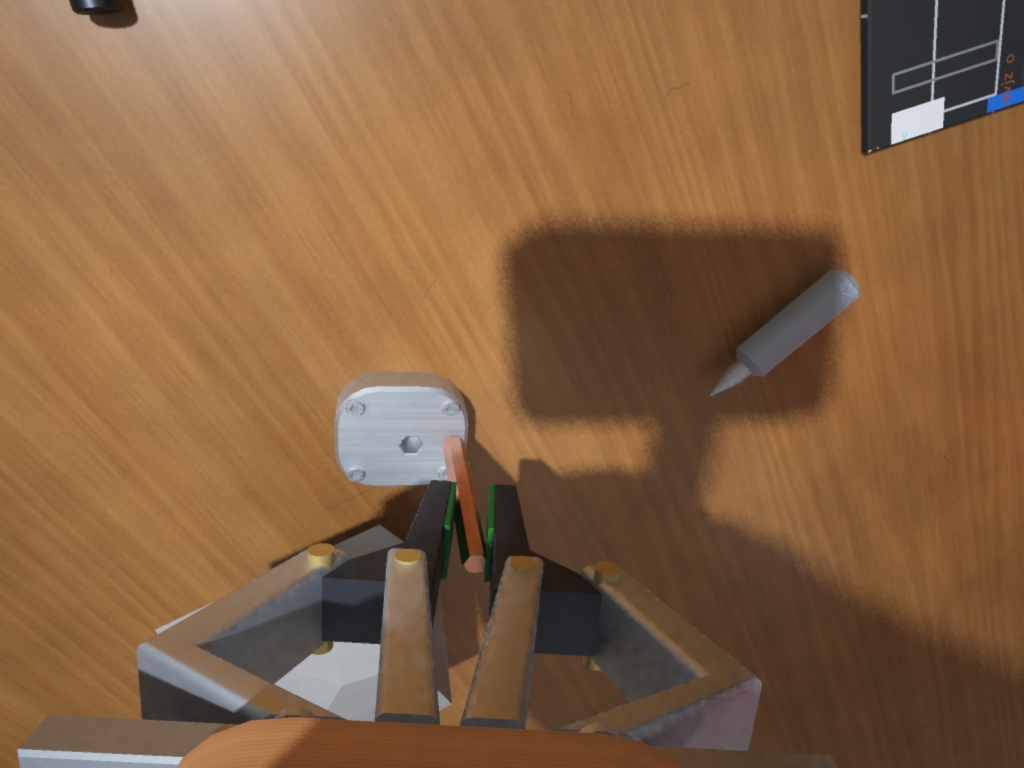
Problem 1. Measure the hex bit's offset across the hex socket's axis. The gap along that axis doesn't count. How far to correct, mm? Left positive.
11.5 mm
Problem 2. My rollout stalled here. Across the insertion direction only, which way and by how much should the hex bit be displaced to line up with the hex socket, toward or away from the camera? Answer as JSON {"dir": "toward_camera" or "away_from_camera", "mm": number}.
{"dir": "toward_camera", "mm": 1.4}
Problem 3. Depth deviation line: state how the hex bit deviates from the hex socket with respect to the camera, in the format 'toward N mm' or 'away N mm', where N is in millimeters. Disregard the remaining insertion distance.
away 1.4 mm
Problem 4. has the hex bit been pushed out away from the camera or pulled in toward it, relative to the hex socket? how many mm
pushed out away from the camera, 1.4 mm
